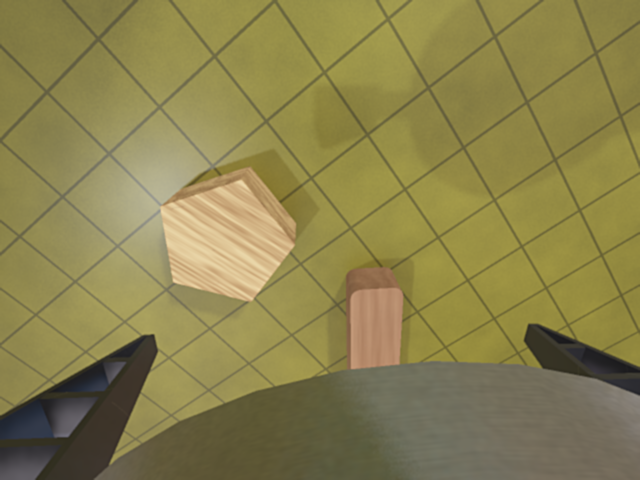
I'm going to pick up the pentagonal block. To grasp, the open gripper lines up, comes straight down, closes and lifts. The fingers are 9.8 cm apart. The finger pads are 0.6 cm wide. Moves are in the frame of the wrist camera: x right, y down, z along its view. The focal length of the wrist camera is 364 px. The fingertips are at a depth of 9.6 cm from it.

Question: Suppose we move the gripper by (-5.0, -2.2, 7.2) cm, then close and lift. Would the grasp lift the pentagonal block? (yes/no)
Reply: no
